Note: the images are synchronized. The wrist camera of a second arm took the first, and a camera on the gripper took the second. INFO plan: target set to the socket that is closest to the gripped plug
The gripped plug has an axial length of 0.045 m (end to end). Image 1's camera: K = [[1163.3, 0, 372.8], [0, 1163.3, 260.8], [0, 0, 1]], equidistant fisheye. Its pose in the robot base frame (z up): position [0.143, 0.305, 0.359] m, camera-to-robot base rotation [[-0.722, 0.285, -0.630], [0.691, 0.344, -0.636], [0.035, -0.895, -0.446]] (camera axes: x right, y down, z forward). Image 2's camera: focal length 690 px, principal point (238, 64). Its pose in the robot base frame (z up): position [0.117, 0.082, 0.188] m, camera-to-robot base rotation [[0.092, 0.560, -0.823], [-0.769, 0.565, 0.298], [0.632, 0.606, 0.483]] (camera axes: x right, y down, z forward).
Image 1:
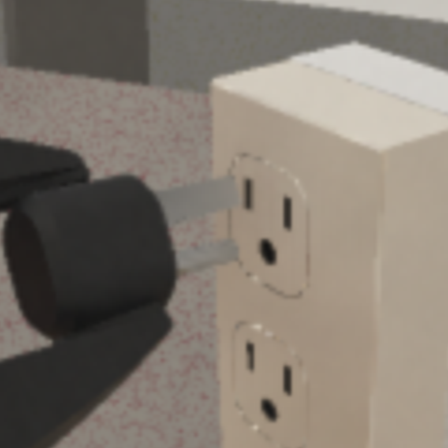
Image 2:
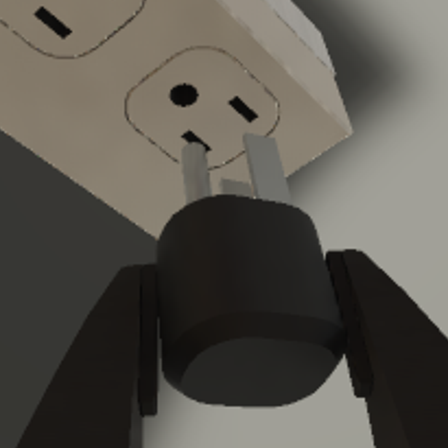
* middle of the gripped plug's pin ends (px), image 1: (226, 221)
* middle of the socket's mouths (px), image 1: (267, 226)
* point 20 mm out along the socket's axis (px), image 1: (188, 253)
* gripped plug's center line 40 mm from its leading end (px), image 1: (51, 265)
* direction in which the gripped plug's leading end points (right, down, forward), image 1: [0.72, -0.22, 0.66]
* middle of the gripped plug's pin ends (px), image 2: (221, 155)
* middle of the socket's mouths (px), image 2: (203, 112)
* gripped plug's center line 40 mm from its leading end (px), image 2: (254, 344)
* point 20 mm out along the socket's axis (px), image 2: (208, 180)
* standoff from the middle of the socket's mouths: 1.0 cm
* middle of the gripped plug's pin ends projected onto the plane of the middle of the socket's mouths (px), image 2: (218, 121)
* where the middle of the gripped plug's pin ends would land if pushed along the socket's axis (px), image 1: (265, 207)
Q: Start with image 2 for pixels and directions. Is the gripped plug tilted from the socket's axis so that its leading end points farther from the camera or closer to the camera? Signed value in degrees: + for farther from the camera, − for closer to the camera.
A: -3
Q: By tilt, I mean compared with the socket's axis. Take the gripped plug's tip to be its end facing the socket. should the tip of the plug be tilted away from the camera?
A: yes
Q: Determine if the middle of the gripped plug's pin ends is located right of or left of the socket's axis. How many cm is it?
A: right, 0.3 cm
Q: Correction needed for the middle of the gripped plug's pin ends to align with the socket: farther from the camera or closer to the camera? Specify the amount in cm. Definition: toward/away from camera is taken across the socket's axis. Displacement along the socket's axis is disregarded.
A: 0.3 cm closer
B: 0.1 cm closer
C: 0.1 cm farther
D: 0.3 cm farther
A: A
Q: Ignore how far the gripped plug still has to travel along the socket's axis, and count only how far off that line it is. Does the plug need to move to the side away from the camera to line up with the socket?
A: No
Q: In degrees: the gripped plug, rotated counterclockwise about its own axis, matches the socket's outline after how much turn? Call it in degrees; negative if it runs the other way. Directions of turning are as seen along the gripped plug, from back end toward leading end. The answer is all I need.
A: -29
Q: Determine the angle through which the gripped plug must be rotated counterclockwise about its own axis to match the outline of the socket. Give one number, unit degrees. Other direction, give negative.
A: -29
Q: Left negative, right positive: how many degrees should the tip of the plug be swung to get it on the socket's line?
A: 3°
